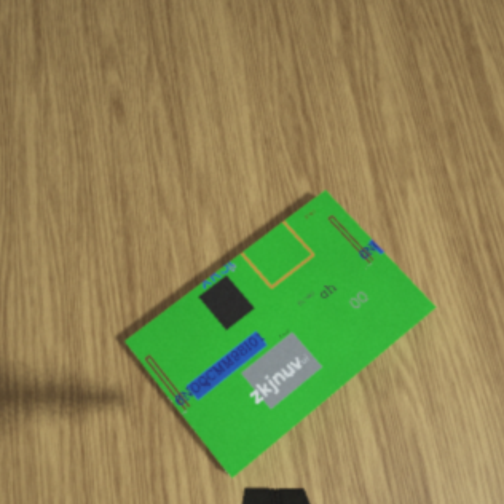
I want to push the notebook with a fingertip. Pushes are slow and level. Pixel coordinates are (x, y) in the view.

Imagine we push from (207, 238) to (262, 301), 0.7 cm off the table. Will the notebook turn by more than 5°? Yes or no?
No
